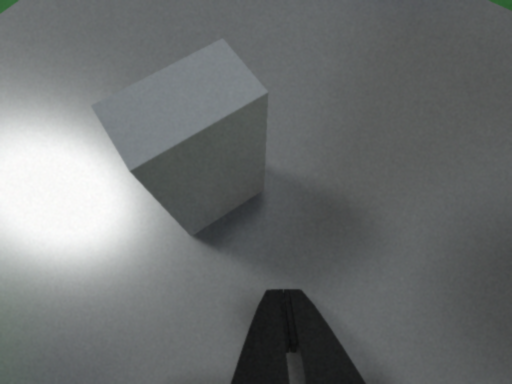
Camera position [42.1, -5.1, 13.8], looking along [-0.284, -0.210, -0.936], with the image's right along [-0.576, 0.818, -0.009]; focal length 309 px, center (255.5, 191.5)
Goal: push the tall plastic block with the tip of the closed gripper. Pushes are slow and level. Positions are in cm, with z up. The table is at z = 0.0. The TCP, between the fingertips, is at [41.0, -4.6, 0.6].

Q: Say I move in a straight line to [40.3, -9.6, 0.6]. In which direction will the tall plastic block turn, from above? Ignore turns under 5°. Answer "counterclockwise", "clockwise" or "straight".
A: clockwise
